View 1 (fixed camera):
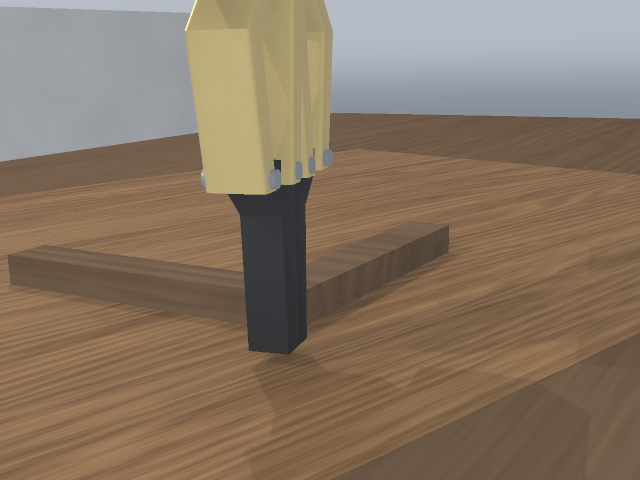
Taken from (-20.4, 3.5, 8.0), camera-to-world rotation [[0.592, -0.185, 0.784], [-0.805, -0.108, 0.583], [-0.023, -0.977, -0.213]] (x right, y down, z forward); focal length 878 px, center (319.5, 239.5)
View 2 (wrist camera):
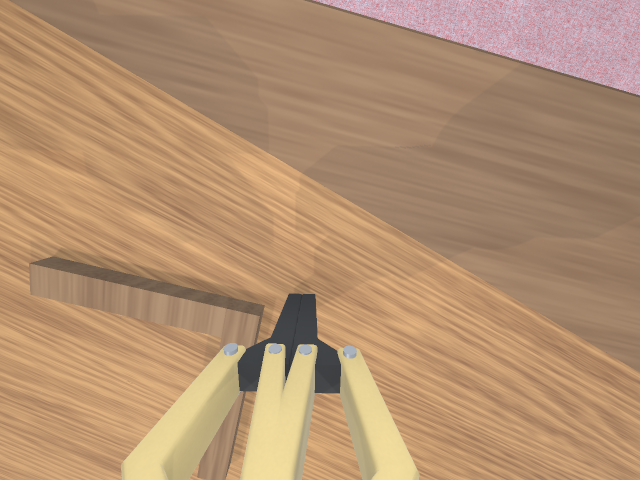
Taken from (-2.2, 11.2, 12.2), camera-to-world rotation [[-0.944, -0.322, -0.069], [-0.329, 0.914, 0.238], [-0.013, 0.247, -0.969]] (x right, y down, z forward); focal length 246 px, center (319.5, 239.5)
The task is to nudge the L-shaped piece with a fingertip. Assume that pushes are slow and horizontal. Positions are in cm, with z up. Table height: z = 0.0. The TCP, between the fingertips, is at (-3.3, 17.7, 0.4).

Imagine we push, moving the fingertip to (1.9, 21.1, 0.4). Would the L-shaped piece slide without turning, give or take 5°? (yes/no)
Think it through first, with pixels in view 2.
The push goes from (302, 303) to (192, 328).
In view 2, it goes mostly left.
The center of mass is at (190, 354).
The push's line passes above the center of mass.
Pushing left, above the center of mass, turns it counterclockwise.
Answer: no

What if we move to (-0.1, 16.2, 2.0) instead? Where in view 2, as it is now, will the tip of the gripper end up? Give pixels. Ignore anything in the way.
(242, 270)

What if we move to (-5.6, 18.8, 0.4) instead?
(334, 333)
